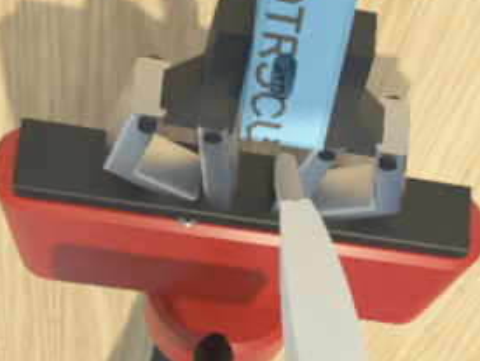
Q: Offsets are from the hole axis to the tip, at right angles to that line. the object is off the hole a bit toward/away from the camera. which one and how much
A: away, 3.4 mm

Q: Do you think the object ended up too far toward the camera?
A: No

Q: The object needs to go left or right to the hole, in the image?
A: Right

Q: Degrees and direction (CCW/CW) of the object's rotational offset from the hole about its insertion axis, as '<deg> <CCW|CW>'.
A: 10 CCW

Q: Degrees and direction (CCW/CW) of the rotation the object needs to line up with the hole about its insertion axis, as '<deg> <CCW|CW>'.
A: 10 CW

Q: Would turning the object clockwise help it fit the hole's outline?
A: Yes.

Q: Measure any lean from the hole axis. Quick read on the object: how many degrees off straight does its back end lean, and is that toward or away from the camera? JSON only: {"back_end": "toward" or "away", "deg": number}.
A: {"back_end": "away", "deg": 4}

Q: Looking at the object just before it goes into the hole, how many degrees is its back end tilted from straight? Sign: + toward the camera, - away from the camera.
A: -4°

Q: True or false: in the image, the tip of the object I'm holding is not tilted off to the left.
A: False
